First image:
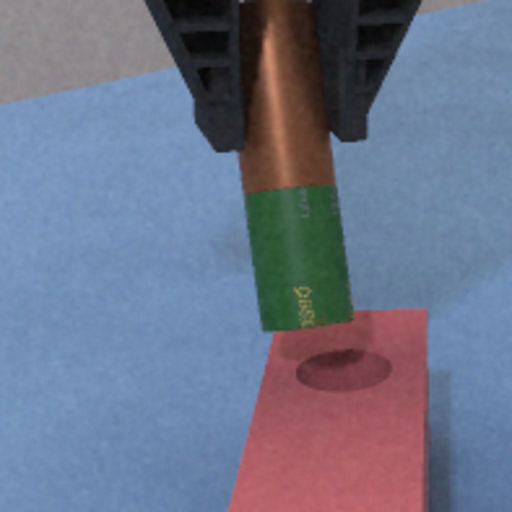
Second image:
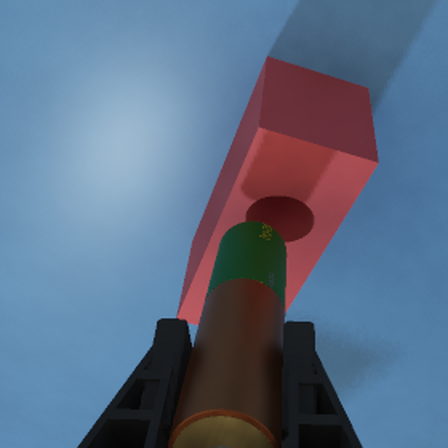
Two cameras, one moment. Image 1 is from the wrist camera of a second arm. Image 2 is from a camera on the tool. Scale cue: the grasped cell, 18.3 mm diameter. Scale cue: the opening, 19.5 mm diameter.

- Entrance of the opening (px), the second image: [279, 219]
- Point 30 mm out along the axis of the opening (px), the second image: [274, 317]

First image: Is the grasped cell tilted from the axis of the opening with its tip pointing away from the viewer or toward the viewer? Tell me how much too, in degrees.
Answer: Toward, 23 degrees

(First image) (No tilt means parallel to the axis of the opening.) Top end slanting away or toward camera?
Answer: away
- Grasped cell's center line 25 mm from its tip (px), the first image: [292, 203]
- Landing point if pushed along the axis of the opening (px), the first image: [311, 376]
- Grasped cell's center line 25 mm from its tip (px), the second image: [244, 308]
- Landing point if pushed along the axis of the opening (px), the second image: [255, 219]
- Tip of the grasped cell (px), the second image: [252, 252]

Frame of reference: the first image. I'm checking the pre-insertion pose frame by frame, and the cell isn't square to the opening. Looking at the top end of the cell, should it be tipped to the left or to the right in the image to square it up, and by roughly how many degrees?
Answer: To the right, about 4°
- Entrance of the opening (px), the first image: [344, 370]
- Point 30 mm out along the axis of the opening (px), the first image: [337, 235]

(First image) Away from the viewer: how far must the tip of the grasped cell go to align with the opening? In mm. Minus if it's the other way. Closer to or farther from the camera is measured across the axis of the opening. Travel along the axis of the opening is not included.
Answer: +2
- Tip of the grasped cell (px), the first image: [308, 326]
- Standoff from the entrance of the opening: 11 mm
